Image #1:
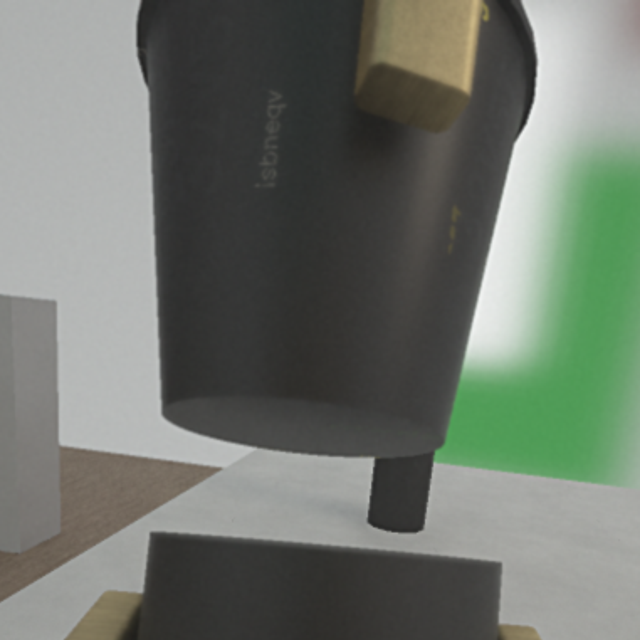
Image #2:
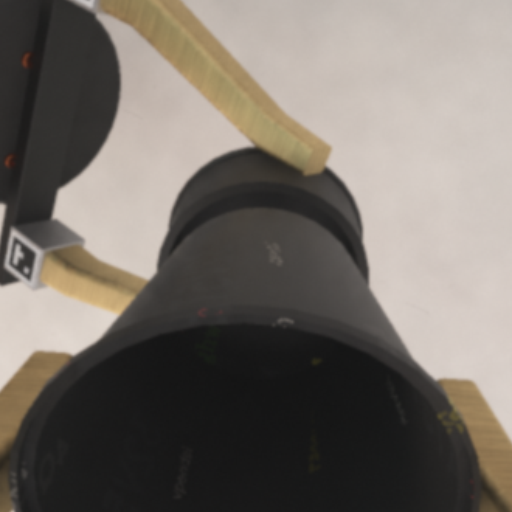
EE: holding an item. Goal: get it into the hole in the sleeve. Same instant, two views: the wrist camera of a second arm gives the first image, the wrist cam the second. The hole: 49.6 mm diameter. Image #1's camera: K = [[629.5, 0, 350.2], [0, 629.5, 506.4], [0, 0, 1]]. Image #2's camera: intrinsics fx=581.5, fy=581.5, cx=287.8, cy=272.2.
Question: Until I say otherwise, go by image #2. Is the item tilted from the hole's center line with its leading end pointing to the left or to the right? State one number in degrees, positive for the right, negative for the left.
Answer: 0

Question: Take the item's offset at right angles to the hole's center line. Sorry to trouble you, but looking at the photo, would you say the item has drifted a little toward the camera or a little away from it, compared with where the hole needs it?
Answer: toward

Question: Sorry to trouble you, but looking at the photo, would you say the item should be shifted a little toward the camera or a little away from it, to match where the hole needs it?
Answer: away

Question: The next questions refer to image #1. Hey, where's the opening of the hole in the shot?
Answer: (327,547)

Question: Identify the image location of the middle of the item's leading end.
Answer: (305,433)

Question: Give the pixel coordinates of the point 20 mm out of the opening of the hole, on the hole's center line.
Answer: (338,424)

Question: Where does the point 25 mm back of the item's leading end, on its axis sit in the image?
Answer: (319,281)

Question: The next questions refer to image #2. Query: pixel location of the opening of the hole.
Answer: (263,283)

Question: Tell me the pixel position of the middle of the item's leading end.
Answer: (262,299)

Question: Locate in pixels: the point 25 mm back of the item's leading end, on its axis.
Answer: (257,367)

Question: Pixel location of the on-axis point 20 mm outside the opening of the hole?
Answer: (260,325)

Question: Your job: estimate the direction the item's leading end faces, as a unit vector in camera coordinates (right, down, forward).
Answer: [0.00, -0.46, 0.89]

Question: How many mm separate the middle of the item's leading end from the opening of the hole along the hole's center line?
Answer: 17.7 mm

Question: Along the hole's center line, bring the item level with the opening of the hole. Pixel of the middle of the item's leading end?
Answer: (264,264)

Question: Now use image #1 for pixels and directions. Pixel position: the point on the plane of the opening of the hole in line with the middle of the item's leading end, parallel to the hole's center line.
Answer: (294,544)
